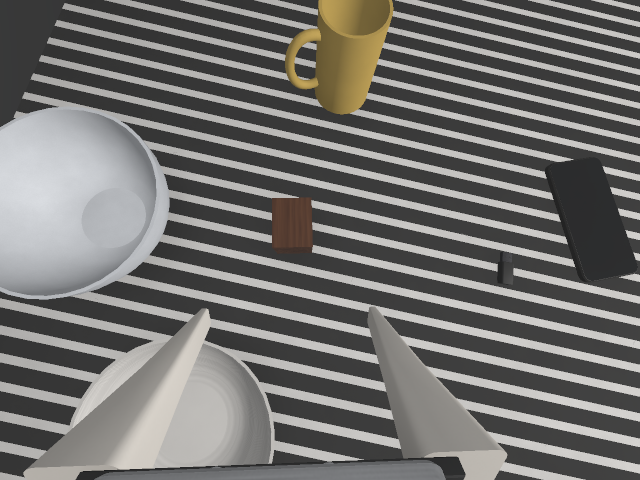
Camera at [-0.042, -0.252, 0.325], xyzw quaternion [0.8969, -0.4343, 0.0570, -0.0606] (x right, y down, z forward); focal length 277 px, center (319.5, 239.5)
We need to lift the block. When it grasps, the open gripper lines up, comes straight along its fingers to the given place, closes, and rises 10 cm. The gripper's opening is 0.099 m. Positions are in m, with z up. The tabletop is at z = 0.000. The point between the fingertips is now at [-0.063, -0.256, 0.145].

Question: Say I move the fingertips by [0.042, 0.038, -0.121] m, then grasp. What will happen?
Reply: It's held firmly, and lifts cleanly.
